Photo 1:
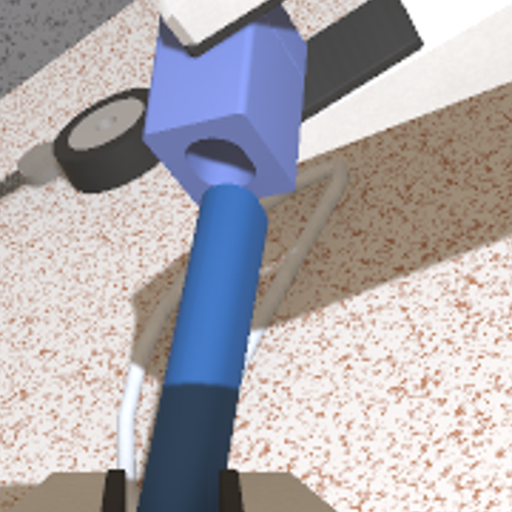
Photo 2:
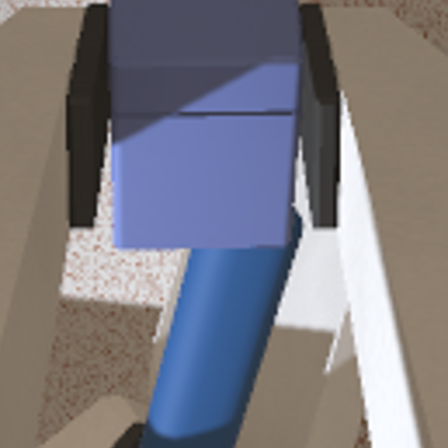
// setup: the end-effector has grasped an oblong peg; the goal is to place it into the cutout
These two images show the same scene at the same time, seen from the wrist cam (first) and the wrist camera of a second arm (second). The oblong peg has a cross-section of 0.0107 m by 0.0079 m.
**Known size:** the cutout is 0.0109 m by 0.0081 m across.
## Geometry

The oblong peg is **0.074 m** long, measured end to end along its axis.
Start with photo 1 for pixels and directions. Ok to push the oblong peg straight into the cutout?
Not yet. Swing the oblong peg's tail end 4° right and 9° to the far side, pivoting on its tip. Move the oblong peg 3 mm left and 5 mm to the near side. Then guide it straight in.

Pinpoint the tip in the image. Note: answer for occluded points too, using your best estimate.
(235, 212)

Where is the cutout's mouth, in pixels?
(220, 163)

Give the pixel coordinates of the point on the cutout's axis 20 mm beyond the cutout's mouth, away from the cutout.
(205, 297)

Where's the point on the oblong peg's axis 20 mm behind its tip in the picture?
(212, 330)

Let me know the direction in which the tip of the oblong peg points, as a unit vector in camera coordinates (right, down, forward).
[0.15, -0.83, 0.54]

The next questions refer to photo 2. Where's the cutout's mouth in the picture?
(199, 193)

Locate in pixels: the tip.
(252, 218)

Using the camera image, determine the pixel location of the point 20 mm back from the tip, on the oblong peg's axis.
(215, 347)

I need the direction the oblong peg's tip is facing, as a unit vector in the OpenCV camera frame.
[0.18, -0.78, -0.60]

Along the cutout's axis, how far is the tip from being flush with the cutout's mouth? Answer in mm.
4 mm

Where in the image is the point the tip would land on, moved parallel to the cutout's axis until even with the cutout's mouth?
(253, 191)

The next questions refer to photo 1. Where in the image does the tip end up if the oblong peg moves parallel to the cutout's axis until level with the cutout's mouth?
(237, 187)

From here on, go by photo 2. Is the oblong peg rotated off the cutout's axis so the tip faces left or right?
right

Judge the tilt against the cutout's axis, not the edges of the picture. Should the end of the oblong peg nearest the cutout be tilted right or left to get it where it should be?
left

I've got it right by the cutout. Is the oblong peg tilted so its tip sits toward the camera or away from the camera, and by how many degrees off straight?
Tip away from the camera, 2°

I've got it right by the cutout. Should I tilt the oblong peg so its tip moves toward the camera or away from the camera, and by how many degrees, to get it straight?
Tip toward the camera, 2°

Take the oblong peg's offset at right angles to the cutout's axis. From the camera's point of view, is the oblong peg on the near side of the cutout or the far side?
The far side.

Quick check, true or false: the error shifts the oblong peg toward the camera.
False
